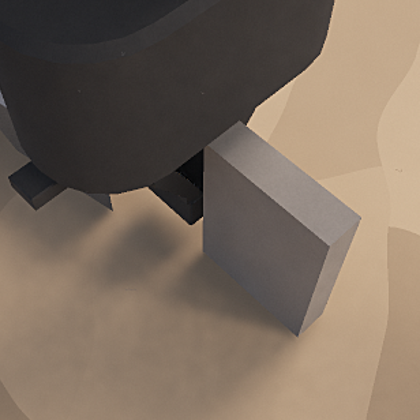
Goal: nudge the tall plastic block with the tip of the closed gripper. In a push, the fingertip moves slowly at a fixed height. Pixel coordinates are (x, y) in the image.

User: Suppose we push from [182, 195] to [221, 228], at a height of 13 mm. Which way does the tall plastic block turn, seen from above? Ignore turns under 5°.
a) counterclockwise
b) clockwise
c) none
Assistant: c
